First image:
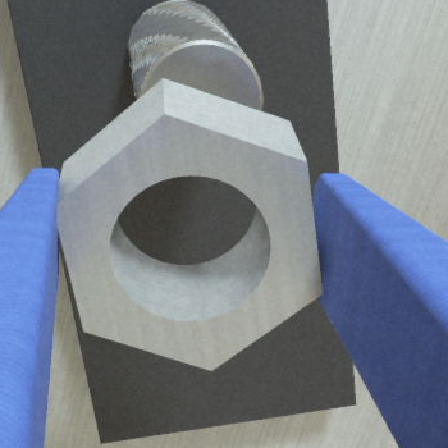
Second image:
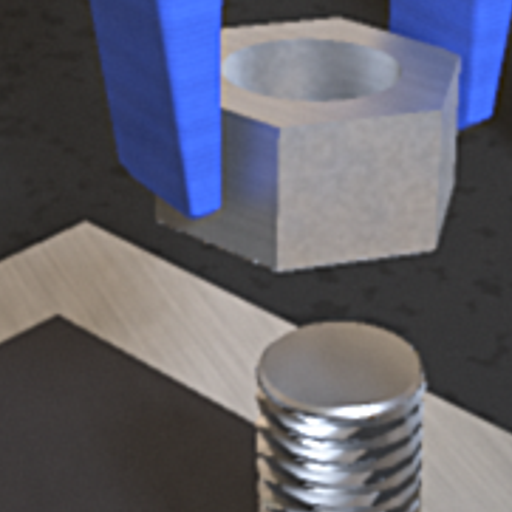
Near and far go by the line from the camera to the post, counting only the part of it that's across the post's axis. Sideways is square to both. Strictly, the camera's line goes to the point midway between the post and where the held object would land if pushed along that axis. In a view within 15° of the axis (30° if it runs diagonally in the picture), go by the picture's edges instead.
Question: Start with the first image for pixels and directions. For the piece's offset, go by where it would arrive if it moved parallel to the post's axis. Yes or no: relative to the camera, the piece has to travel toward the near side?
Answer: Yes
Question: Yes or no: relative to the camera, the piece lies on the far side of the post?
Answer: Yes
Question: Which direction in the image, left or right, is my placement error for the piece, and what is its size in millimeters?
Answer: Left, 5.5 mm
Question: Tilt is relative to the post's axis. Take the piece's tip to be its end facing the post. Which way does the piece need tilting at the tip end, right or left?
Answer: Left
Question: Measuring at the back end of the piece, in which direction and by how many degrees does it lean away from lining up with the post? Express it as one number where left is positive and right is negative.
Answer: +4°
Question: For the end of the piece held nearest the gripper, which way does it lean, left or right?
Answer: left
